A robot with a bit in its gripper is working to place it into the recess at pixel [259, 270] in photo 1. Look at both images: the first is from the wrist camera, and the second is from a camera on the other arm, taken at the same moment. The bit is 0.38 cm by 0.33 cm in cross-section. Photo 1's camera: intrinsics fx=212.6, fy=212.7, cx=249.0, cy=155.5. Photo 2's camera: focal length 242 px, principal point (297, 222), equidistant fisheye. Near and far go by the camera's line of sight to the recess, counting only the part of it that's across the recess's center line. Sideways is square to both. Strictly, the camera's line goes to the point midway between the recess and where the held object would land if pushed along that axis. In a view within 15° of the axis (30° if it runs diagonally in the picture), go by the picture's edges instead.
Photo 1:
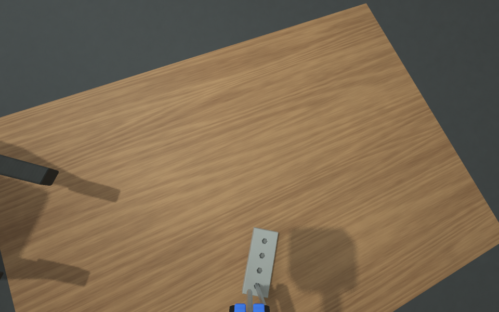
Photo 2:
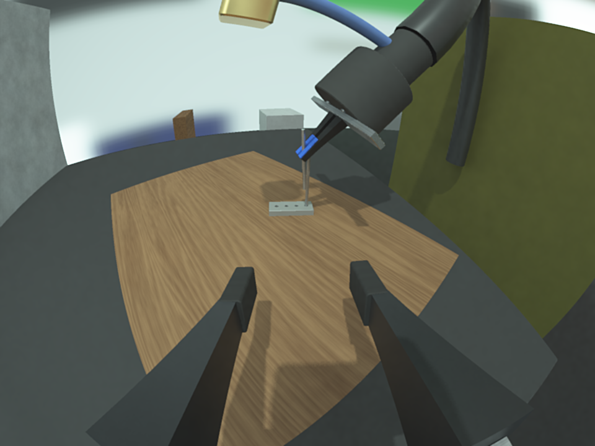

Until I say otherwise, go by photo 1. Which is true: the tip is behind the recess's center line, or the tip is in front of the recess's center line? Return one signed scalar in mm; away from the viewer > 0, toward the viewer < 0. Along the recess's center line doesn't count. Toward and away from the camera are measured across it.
0.8
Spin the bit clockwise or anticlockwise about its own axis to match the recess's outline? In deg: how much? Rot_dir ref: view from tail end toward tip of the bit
Can't tell exactly from this view: probably between 55° clockwise and 5° clockwise. I'd look again from closer, or from another side.
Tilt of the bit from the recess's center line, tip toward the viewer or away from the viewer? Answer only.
away
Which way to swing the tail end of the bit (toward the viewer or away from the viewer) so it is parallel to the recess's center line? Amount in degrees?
away, 7°
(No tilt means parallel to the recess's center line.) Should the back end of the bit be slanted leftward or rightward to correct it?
It should be slanted rightward.
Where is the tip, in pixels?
(249, 291)
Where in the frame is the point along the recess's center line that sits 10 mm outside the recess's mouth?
(261, 275)
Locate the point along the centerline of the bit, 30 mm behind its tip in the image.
(249, 309)
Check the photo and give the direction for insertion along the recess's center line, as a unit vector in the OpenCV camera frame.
[-0.10, 0.20, 0.97]
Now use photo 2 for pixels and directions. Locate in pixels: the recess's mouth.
(296, 205)
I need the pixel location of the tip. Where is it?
(304, 189)
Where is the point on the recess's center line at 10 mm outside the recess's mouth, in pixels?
(296, 198)
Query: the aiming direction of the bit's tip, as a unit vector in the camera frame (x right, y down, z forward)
[0.03, 0.75, 0.66]
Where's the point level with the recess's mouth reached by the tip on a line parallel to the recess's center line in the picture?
(303, 209)
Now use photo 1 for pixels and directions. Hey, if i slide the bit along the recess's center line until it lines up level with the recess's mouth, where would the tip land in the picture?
(246, 278)
